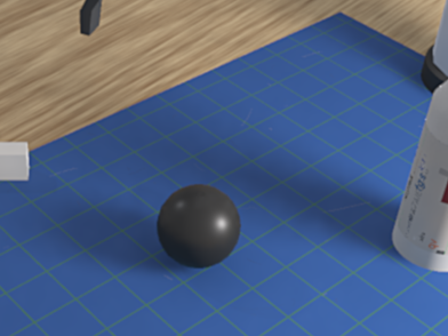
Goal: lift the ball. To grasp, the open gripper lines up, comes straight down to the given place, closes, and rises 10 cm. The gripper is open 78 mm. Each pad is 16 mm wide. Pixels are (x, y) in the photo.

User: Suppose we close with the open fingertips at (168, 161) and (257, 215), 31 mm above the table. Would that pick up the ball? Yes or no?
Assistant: No
